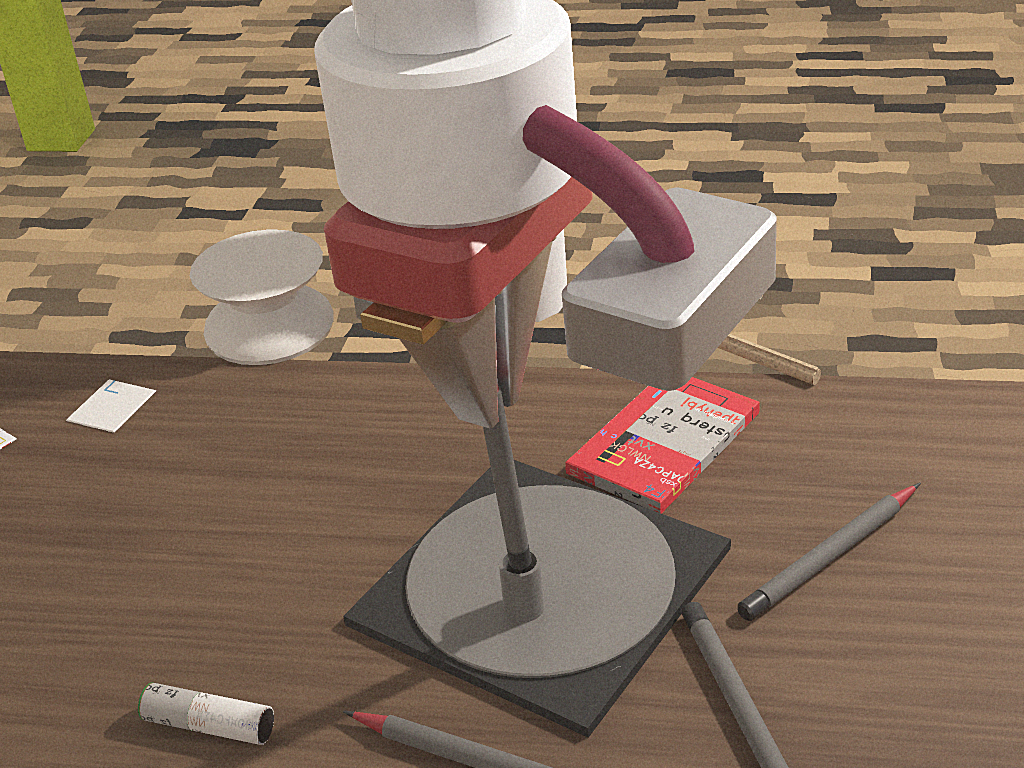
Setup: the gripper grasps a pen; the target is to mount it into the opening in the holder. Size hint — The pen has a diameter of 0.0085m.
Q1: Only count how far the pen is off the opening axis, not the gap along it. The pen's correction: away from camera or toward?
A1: Away from the camera.
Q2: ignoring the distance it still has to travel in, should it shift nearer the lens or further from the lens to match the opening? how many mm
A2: further from the lens, 4.5 mm
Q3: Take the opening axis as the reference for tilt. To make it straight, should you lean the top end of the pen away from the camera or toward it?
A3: away
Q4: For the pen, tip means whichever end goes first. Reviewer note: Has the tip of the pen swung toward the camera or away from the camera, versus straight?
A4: The tip has swung 6° away from the camera.
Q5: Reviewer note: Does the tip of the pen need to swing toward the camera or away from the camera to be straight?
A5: The tip needs to swing 6° toward the camera.
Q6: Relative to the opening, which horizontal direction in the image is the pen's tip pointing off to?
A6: Right
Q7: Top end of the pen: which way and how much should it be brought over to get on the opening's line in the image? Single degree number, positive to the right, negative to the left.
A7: 3°
